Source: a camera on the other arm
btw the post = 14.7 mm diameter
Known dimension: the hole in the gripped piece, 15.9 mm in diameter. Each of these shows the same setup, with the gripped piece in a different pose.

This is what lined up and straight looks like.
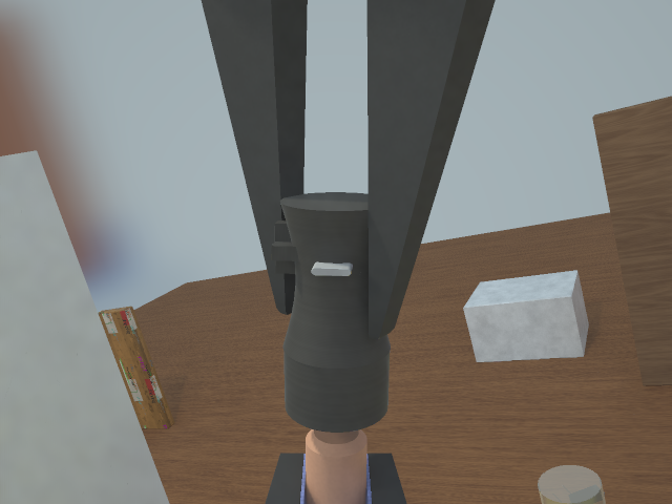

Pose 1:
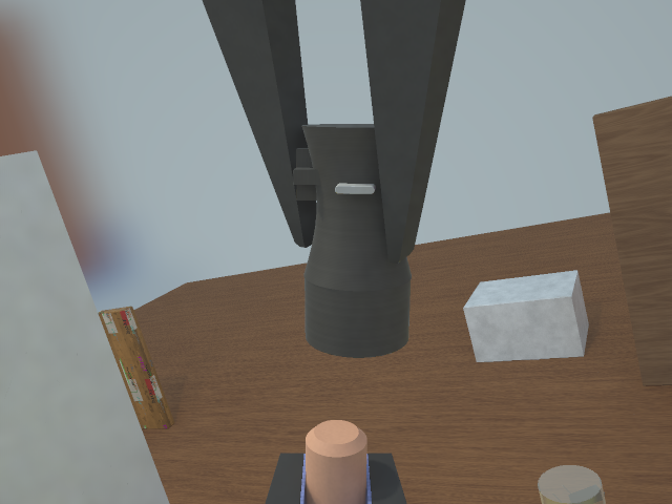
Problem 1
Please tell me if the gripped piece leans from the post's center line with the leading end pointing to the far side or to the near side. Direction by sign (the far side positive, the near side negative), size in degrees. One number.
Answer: 0
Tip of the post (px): (336,431)
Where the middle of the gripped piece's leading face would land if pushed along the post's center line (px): (355,423)

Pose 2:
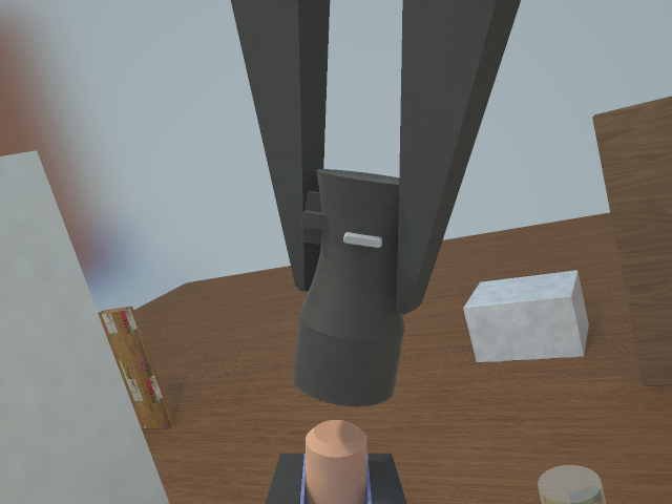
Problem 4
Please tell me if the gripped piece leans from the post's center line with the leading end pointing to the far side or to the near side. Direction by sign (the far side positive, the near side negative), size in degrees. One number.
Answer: -3
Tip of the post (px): (336,431)
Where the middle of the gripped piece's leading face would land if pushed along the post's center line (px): (342,428)

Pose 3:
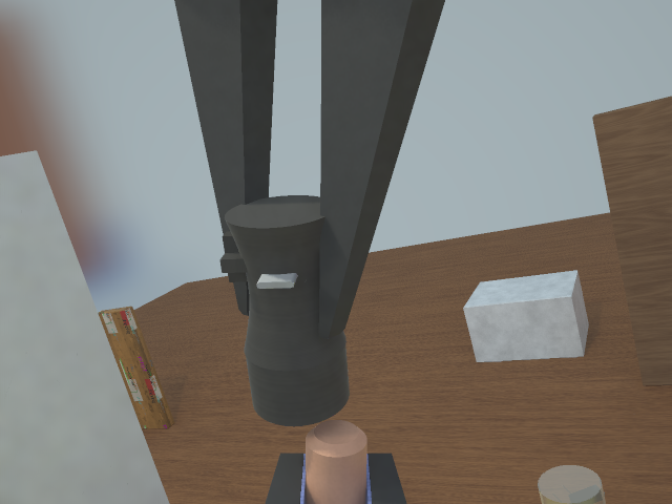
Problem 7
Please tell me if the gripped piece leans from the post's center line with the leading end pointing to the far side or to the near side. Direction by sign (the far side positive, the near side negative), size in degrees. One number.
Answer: 6
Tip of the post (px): (336,431)
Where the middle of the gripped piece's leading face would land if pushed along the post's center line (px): (301,413)

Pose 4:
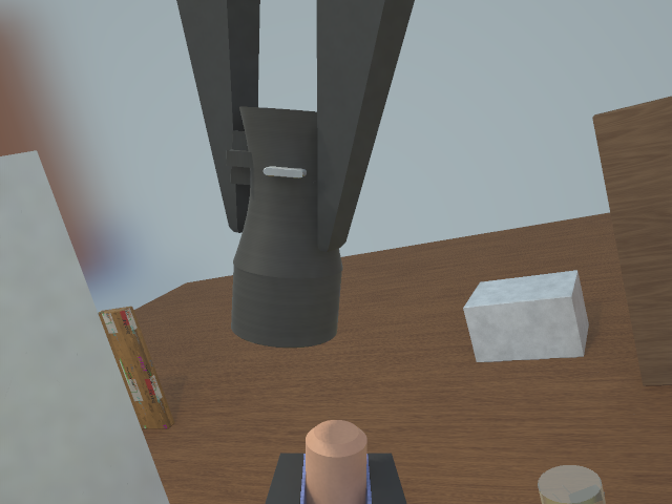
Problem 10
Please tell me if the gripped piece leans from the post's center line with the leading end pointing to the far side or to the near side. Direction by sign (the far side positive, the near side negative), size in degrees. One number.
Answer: -2
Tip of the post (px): (336,431)
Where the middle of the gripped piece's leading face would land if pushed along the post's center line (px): (286,428)

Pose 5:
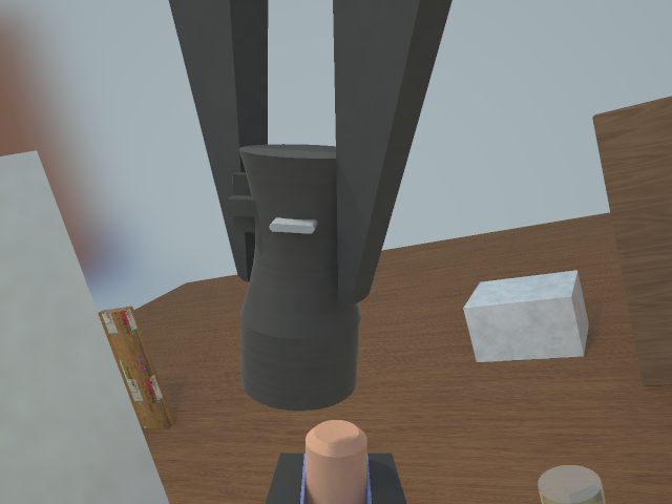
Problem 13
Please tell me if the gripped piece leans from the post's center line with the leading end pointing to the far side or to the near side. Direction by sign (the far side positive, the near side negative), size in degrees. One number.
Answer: 1
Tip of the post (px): (336,431)
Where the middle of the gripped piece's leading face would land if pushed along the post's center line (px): (300,458)

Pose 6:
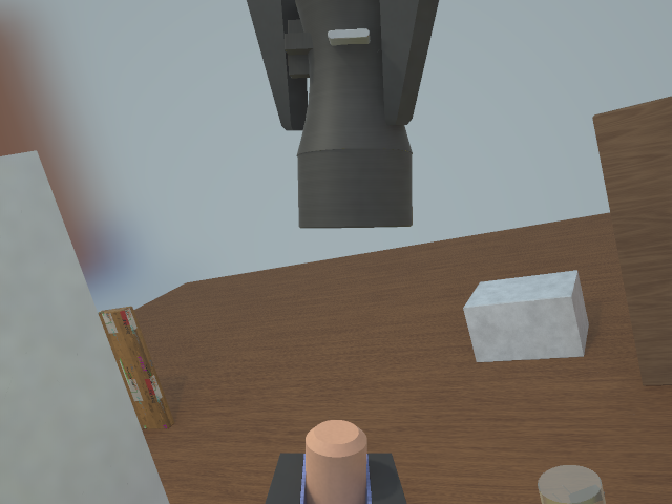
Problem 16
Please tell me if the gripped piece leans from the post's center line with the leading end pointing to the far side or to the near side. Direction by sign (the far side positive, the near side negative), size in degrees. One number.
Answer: -11
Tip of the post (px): (336,431)
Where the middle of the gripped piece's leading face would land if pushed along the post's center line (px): (352,435)

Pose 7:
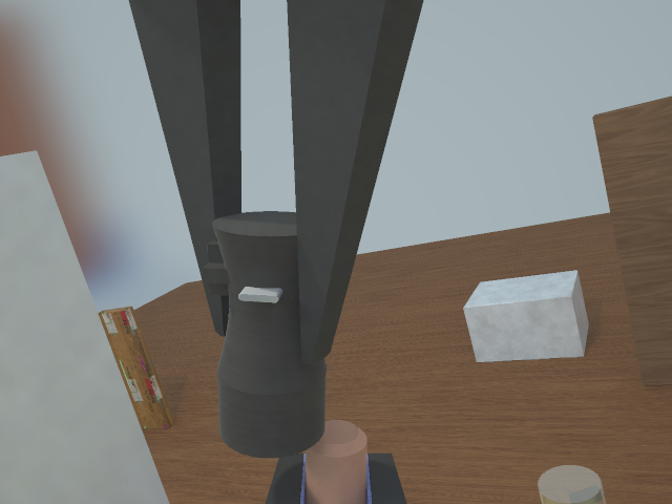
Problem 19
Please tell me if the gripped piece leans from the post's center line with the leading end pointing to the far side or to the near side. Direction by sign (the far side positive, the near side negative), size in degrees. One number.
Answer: 1
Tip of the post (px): (336,431)
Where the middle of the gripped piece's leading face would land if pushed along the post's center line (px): (273,439)
